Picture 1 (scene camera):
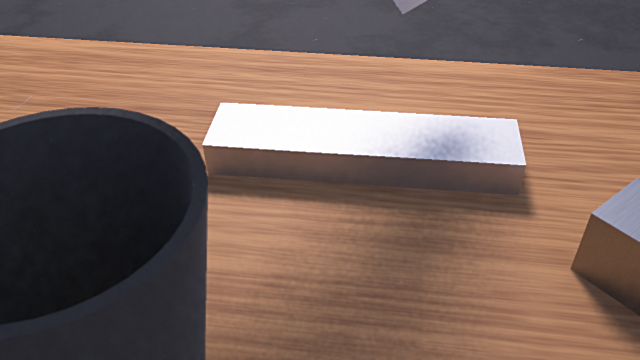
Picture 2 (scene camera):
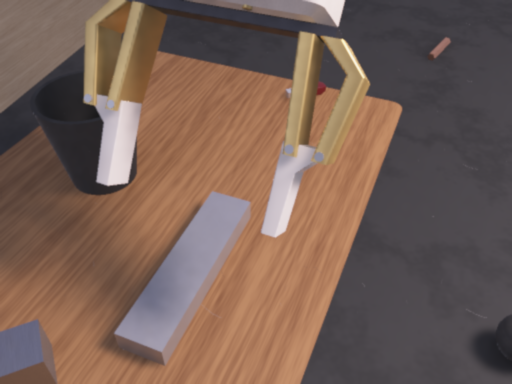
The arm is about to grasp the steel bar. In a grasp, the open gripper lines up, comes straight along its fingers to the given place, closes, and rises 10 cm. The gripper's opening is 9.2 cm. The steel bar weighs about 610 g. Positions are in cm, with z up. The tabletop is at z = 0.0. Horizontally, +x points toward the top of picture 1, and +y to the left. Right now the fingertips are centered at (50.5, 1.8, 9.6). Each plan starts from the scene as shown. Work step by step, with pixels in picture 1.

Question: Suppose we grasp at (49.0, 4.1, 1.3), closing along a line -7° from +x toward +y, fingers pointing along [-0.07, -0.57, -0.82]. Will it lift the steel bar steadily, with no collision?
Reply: Open fingertips: (356, 207) and (369, 85)
Their height above the table: 1.3 cm
Way in: clear.
The fingers overlap it by 1.2 cm from their tips.
Width at the pads: 3.2 cm
Once gripped, the pads press on it head-on.
Weight: about 610 g
Center of mass: (362, 146)
The pads can hold that.
Answer: Yes.

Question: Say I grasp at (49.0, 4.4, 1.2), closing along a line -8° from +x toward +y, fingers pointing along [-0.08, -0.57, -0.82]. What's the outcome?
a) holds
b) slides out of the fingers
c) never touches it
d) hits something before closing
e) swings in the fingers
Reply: Open fingertips: (348, 209) and (367, 86)
Their height above the table: 1.2 cm
Way in: clear.
The fingers overlap it by 1.3 cm from their tips.
Width at the pads: 3.3 cm
Once gripped, the pads press on it head-on.
Weight: about 610 g
Center of mass: (362, 146)
The pads can hold that.
Answer: a

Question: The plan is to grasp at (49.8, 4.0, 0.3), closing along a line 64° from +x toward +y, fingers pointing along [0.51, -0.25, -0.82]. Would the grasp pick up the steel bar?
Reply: Open fingertips: (279, 121) and (458, 171)
Their height above the table: 0.3 cm
Way in: a finger hits the steel bar at (242, 117).
Answer: No.

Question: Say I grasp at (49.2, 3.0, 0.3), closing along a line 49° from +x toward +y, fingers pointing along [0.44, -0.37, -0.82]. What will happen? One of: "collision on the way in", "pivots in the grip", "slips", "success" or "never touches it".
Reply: Open fingertips: (313, 115) and (474, 193)
Their height above the table: 0.3 cm
Way in: a finger hits the steel bar at (272, 107).
Answer: collision on the way in
